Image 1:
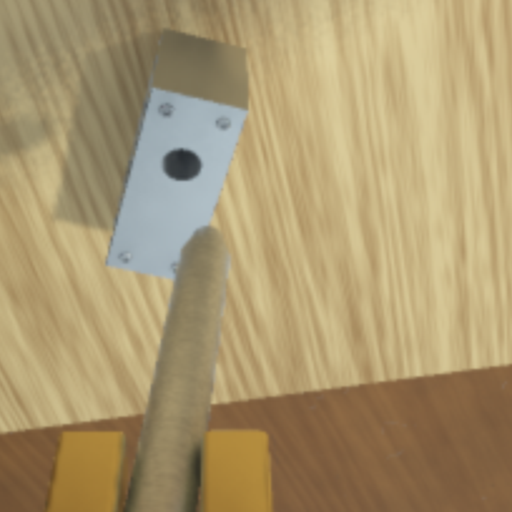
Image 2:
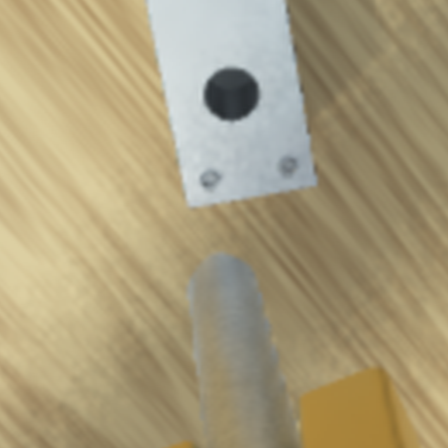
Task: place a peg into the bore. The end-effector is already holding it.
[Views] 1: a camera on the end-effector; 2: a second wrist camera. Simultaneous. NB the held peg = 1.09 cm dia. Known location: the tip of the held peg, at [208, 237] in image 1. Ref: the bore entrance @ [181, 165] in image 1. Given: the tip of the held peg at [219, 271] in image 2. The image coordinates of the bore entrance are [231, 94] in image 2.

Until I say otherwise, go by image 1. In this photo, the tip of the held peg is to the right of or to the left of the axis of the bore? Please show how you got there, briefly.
Tip at [208, 237], bore at [181, 165]
Gap along the axis ≈ 44.4 mm
Pushed straight in, it lands at [214, 125]
Its miss has a component of 29.1 px to the right
Scale that way ≈ 3.62 px/mm
Offset = 29.1 / 3.62 = 8.0 mm
=> right
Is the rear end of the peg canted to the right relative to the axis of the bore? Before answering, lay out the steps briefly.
Tip at [208, 237]
50 mm back along its center line: [171, 446]
If it were straight, that would be at [197, 447]
The difference has a component of 25.4 px to the left
At about 6.12 px/mm, that's 25.4 / 6.12 = 4.2 mm
Its rear end leans asin(4.2 / 50) = 5° that way, so its tip points to the right
=> no
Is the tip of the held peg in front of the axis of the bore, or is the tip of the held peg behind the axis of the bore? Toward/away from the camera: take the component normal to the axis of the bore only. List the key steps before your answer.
Image 1: tip at [208, 237], bore at [181, 165]
Image 2: tip at [219, 271], bore at [231, 94]
Let g be the gap along the axis, d the offset away from image 1's camera, and s the offset to the right in image 1
s ≈ 8.0 mm
In image 1 it looks 15.1 mm out along the axis: 0.6 g + 0.8 d - 0.02 s = 15.1
In image 2 it looks 28.1 mm out along the axis: 0.29 g - 0.91 d + 0.29 s = 28.1
Solving: g = 44.4 mm, d = -14.2 mm
=> in front
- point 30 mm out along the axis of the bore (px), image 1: [173, 238]
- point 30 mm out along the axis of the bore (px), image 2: [234, 145]
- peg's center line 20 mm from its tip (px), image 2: [231, 331]
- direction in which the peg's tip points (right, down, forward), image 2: [-0.10, -0.20, 0.97]
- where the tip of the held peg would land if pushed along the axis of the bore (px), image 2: [218, 171]
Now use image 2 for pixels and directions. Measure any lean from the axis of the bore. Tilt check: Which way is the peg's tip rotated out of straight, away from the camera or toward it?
The tip is rotated 2° away from the camera.
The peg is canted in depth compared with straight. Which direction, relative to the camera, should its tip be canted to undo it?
Toward the camera
